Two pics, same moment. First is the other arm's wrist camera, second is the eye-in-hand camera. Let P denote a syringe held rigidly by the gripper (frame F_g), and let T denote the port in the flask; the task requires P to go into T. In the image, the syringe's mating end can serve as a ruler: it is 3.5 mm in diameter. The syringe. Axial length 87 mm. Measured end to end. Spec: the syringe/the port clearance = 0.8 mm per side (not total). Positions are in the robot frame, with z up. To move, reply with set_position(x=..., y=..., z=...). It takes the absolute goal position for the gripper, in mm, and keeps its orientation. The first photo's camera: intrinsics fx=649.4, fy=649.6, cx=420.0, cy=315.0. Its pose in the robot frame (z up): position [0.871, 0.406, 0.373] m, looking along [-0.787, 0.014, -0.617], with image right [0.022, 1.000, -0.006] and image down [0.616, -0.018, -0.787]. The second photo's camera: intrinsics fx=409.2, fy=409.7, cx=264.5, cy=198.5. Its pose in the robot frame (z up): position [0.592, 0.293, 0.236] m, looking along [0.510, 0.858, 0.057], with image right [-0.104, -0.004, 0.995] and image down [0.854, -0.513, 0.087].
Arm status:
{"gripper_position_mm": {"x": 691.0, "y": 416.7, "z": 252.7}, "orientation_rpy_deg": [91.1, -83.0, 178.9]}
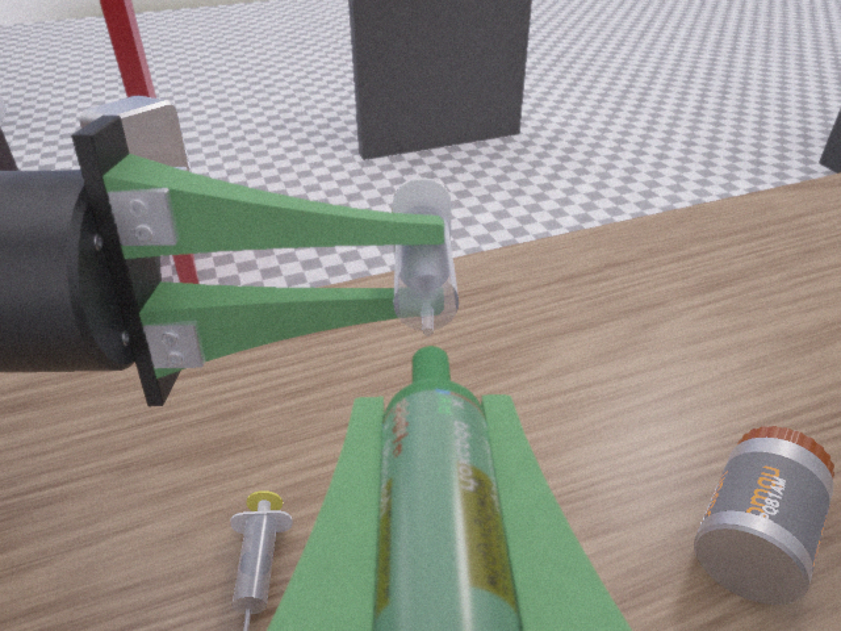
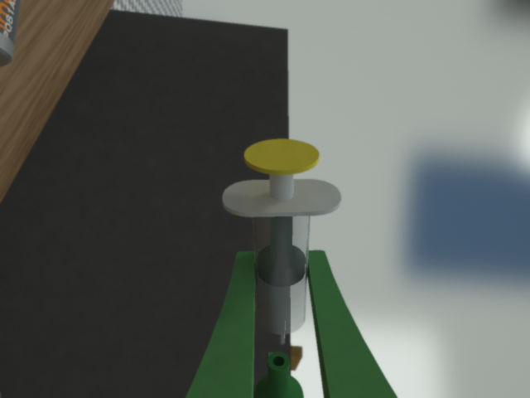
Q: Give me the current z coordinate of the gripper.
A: 252.7 mm
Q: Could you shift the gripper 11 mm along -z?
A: set_position(x=691.0, y=416.7, z=241.7)
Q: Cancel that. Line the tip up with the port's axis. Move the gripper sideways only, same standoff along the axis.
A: set_position(x=691.1, y=416.9, z=251.7)
